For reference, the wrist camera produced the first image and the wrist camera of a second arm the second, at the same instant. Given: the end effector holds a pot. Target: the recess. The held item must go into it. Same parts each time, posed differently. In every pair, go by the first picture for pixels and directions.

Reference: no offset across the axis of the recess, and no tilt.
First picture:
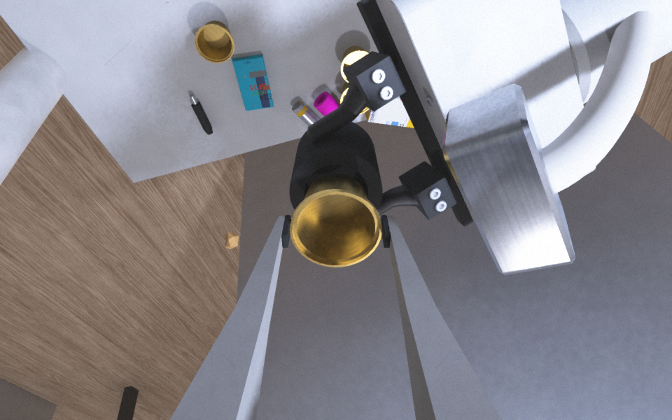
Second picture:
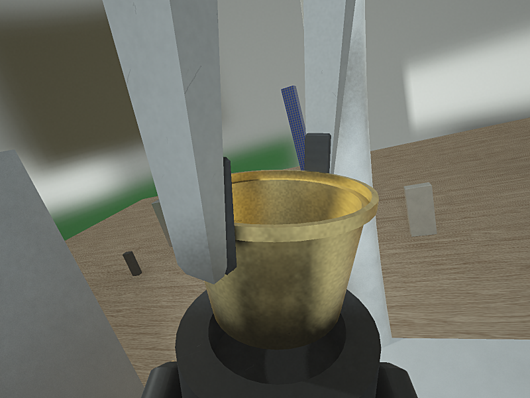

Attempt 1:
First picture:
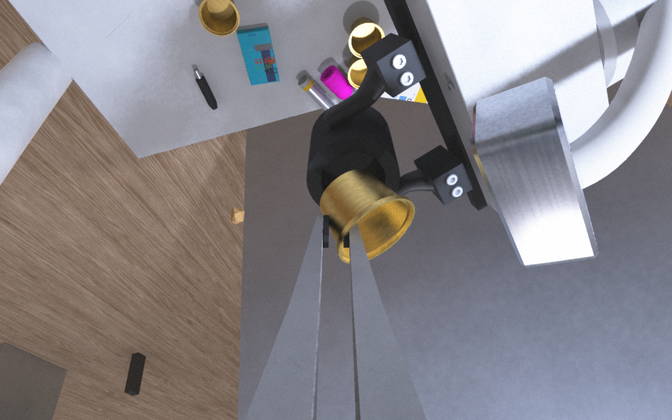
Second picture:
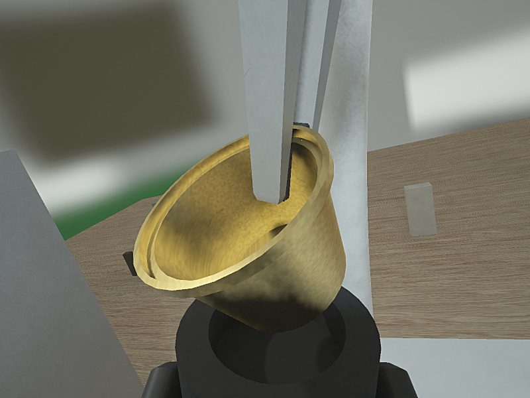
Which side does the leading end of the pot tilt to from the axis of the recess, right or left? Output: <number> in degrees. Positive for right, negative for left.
-29.1
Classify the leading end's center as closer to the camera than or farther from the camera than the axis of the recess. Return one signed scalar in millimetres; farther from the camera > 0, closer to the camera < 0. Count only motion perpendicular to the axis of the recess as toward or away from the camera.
-0.7
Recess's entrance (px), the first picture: (353, 180)
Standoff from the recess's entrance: 11.4 mm

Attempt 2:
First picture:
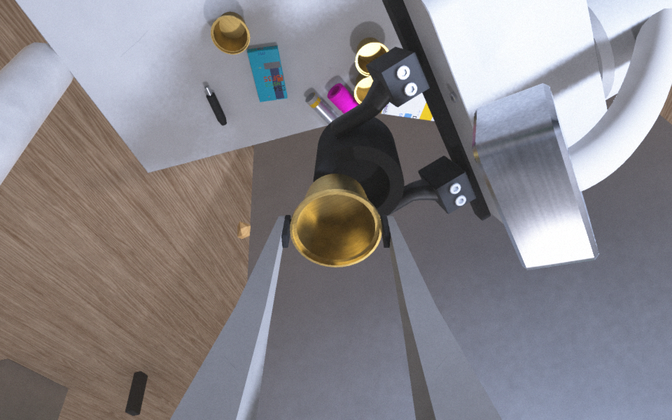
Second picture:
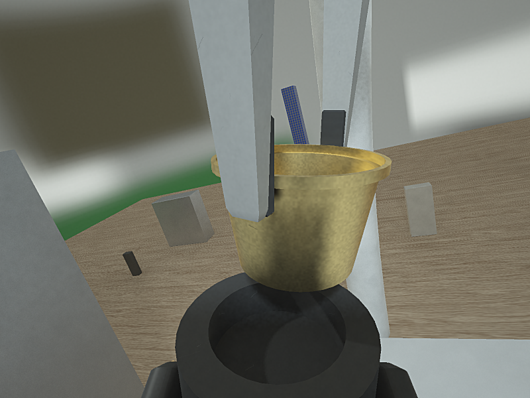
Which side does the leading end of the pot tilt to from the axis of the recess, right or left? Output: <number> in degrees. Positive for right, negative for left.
-1.0
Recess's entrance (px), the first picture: (358, 187)
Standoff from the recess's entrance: 10.9 mm
